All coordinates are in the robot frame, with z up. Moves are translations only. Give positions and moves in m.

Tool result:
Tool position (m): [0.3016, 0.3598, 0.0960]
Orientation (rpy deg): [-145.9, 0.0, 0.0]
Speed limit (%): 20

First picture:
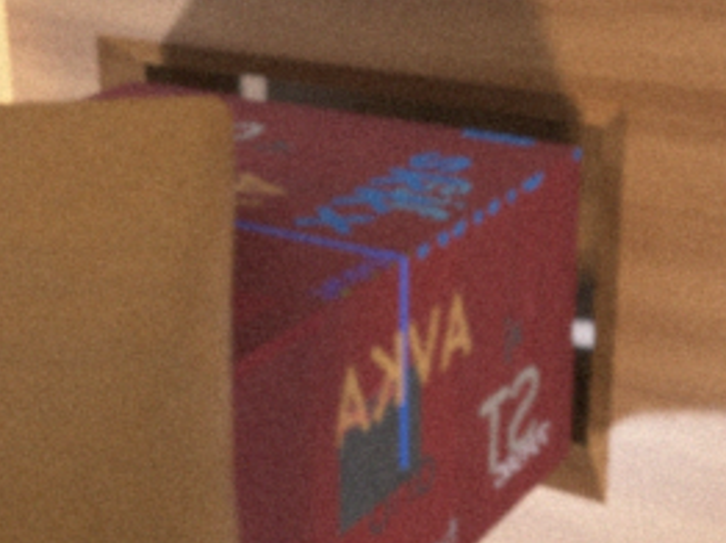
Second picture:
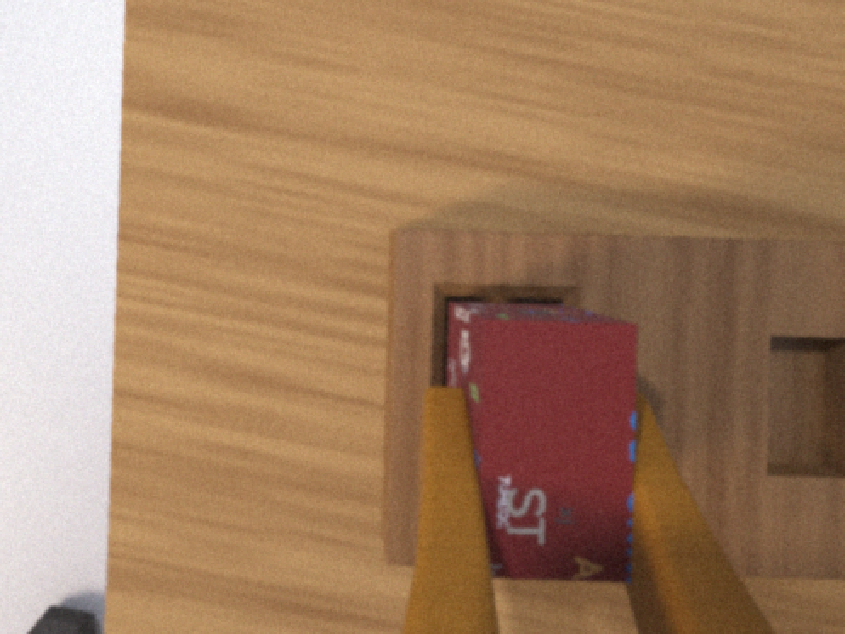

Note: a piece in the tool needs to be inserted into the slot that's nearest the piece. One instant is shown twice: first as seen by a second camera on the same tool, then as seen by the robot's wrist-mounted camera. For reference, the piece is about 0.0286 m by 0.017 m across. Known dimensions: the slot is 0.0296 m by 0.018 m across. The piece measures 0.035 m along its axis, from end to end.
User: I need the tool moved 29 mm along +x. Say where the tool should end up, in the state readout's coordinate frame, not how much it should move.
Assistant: [0.3306, 0.3598, 0.0960]

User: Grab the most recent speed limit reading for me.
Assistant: 20%
